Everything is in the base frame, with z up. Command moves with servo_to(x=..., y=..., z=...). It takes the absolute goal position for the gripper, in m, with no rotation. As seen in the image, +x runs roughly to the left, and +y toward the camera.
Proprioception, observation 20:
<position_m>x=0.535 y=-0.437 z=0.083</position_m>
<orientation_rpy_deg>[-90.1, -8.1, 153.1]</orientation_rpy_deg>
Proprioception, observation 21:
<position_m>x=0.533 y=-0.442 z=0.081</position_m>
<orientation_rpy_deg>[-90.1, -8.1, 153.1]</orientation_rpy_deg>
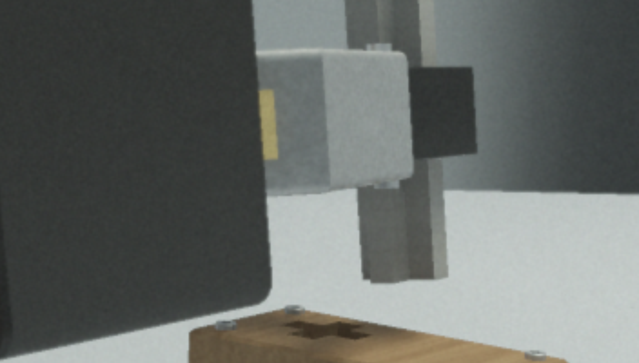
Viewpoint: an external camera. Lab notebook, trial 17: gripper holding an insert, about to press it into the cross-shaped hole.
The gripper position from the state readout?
x=0.533 y=-0.442 z=0.081
